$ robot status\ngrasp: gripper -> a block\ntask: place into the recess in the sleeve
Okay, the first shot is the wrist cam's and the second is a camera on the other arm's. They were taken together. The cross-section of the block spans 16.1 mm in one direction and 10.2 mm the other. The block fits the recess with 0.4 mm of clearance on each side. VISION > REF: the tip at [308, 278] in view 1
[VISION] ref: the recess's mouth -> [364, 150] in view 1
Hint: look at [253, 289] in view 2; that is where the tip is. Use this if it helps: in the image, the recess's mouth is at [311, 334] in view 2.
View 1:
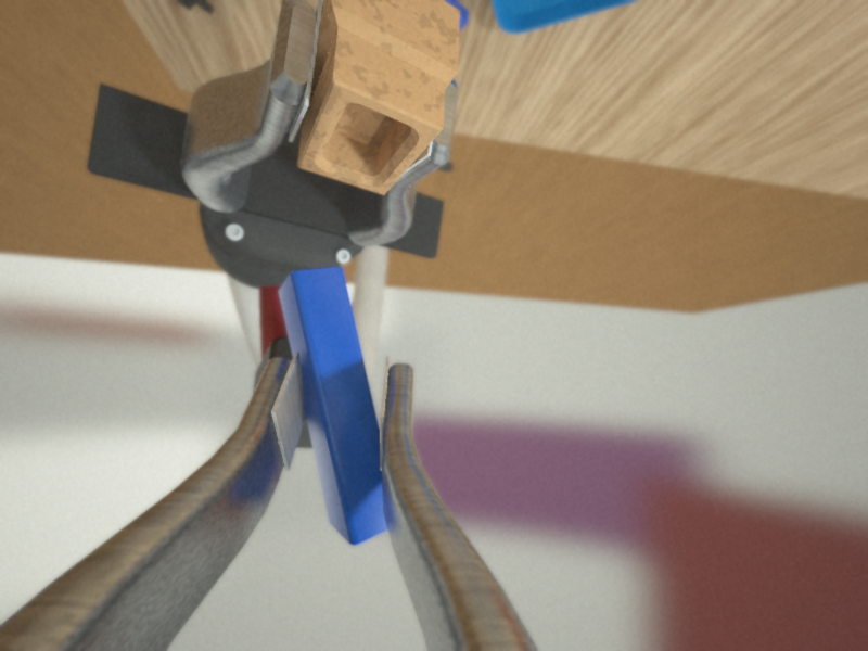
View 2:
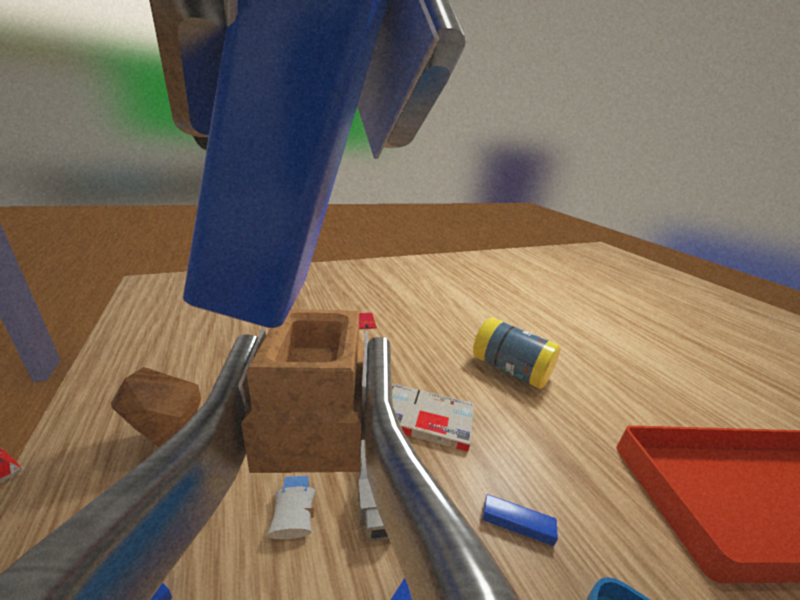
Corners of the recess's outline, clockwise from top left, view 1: [348, 106], [415, 134], [375, 183], [319, 165]
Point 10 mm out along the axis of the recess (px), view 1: [359, 203]
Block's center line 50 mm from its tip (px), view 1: [362, 520]
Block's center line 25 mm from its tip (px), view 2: [308, 66]
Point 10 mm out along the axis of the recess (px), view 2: [309, 287]
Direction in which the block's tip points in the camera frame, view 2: [-0.36, 0.87, 0.35]
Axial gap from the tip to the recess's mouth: 18 mm
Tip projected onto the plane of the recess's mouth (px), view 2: [267, 405]
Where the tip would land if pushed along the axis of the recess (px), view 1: [317, 198]
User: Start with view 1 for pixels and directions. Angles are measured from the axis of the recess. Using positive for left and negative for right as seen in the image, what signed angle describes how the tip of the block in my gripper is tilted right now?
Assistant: 17.3°
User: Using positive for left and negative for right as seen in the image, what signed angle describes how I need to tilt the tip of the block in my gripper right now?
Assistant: -17.3°
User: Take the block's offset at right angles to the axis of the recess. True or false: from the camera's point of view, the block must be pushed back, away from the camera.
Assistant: False
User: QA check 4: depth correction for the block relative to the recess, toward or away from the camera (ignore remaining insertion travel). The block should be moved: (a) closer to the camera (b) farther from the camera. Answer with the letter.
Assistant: a
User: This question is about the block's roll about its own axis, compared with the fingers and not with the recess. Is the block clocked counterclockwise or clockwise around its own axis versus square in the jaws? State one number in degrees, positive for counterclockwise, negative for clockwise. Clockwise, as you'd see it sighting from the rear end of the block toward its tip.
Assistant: -26.4
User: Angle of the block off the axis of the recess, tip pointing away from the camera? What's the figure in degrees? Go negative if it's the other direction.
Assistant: -3.8
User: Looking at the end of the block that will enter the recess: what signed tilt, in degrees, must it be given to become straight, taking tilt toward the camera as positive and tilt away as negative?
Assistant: -3.8°
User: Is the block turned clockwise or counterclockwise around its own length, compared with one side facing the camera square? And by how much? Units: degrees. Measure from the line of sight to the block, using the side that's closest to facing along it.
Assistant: Clockwise, 15.5 degrees
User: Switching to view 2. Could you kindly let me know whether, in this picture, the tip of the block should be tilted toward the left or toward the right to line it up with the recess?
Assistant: The tip should be tilted toward the right.
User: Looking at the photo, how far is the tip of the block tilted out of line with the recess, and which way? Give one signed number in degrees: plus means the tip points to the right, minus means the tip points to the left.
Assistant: -17.2°
